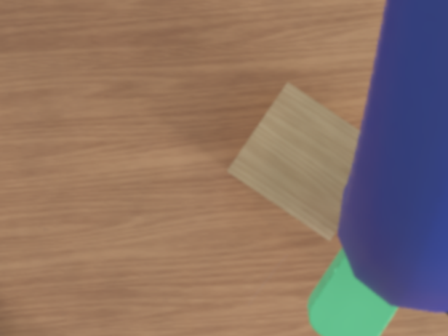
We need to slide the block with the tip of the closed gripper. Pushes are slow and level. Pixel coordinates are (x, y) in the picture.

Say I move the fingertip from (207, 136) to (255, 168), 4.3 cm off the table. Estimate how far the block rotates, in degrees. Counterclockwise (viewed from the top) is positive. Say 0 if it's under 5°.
8
